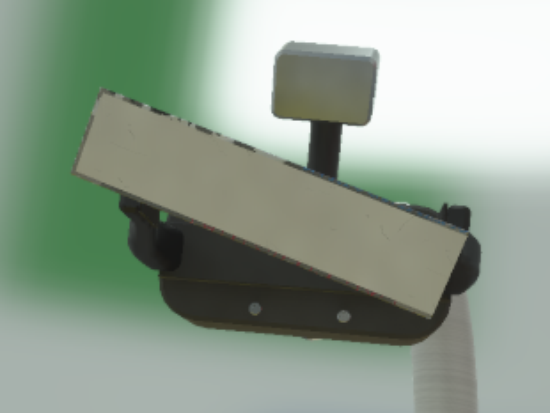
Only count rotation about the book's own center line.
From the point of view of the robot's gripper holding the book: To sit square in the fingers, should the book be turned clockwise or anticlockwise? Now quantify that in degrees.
clockwise, 17°
